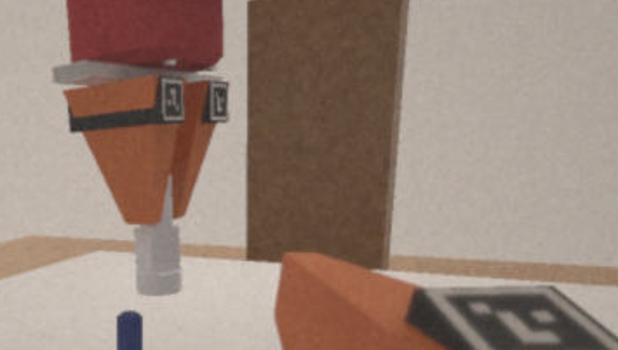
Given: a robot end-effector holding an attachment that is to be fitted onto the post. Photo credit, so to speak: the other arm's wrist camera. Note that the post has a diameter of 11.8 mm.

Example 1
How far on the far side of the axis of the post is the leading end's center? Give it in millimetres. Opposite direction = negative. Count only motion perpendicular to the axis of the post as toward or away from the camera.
24
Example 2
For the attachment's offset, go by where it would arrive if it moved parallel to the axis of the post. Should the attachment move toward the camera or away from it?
toward
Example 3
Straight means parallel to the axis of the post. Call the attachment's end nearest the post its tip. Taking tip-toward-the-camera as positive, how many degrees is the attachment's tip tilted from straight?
5 degrees
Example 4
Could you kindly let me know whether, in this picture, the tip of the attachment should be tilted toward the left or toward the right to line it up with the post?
The tip should be tilted toward the left.
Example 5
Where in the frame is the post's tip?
x=129, y=313
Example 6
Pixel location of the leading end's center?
x=159, y=290
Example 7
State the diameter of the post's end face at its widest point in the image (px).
17 px
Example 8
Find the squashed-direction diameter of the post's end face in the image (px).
6 px
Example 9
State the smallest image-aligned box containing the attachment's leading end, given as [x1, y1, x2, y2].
[136, 285, 182, 296]
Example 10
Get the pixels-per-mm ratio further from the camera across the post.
0.8
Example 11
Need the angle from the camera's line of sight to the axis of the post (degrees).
69°
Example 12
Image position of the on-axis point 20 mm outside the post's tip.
x=129, y=269
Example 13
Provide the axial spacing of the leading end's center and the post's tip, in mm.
3 mm
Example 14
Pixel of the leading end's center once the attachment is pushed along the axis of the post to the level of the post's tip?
x=159, y=296
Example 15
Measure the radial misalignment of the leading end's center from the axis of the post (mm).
27 mm
